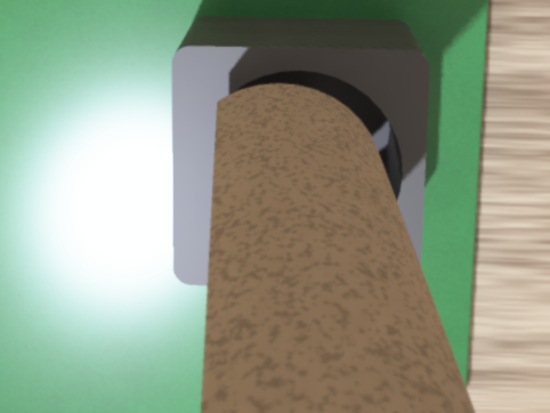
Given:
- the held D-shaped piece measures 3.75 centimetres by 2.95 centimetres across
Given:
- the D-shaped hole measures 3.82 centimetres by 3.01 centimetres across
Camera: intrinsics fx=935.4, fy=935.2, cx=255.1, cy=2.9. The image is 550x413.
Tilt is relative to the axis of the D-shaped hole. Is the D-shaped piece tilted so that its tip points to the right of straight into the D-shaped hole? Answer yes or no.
no
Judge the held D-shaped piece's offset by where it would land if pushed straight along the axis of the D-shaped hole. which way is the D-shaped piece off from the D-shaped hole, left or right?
left
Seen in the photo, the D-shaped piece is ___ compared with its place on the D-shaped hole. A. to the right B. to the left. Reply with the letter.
B
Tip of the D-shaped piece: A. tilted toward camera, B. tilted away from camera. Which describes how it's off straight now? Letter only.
A
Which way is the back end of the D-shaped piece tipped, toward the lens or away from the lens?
Away from the lens
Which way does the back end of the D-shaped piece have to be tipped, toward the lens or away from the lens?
Toward the lens
